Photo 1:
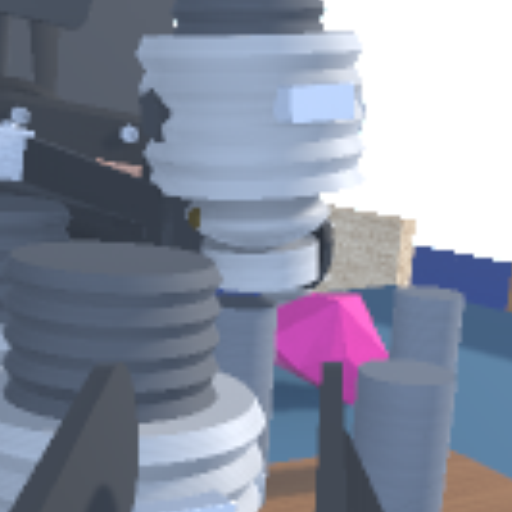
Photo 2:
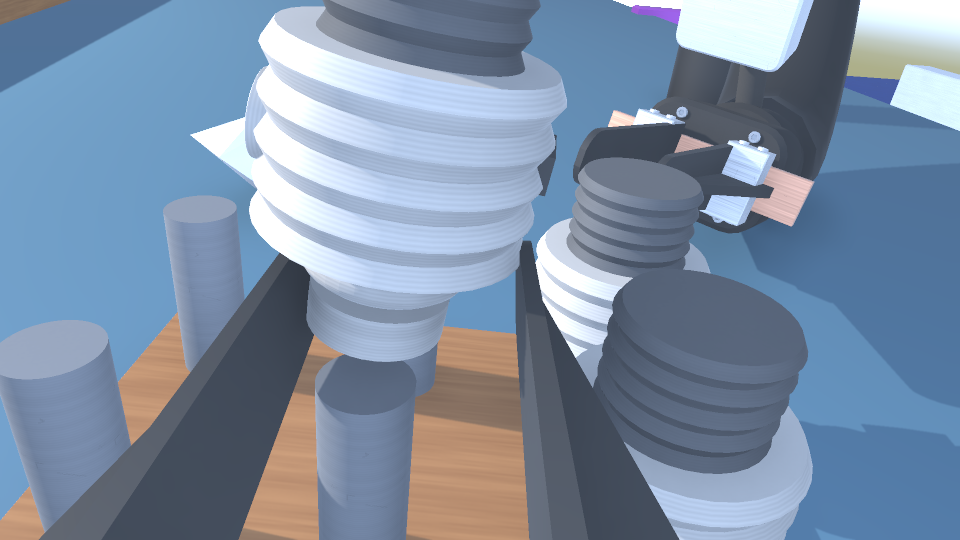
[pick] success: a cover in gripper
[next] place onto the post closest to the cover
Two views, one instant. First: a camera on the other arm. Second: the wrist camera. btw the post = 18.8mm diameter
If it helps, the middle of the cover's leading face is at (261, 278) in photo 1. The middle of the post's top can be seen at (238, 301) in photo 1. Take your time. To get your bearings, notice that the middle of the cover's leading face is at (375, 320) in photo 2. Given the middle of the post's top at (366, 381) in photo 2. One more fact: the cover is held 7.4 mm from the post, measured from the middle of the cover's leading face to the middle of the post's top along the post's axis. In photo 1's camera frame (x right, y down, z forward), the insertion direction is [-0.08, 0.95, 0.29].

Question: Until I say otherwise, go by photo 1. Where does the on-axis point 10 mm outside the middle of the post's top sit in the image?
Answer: (240, 259)
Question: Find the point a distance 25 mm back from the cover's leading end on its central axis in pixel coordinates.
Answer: (256, 167)
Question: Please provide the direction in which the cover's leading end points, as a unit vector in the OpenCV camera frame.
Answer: [0.02, 0.93, 0.35]
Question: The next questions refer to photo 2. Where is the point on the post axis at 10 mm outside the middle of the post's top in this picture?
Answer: (367, 337)
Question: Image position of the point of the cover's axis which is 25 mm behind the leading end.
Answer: (395, 204)
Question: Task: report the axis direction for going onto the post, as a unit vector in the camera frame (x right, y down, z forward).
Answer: [-0.10, 0.87, 0.48]
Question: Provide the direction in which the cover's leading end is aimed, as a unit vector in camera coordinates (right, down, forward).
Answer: [-0.22, 0.86, 0.47]
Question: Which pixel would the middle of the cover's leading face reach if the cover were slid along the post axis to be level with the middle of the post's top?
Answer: (374, 351)
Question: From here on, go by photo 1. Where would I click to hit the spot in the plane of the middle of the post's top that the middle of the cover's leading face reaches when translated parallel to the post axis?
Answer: (259, 309)
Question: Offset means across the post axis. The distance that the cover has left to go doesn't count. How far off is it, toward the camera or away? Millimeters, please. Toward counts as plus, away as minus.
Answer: +8.2 mm
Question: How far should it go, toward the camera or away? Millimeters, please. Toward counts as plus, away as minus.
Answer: -8.2 mm
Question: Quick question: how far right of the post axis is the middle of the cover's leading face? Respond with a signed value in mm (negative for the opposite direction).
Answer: 4.9
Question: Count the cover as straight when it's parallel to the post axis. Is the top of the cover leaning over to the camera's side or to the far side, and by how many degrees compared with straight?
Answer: To the camera's side, 4 degrees.
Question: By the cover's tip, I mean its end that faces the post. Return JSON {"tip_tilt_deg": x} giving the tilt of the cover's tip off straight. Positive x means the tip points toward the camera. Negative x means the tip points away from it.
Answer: {"tip_tilt_deg": -4}
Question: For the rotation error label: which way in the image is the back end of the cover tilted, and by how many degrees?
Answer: Left, 6°
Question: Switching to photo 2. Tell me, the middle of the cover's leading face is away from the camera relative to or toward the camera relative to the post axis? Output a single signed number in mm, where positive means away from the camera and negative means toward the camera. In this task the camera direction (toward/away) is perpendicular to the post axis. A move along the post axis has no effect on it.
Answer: 9.5
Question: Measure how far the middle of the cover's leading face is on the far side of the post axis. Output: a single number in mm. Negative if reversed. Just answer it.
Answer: 9.5
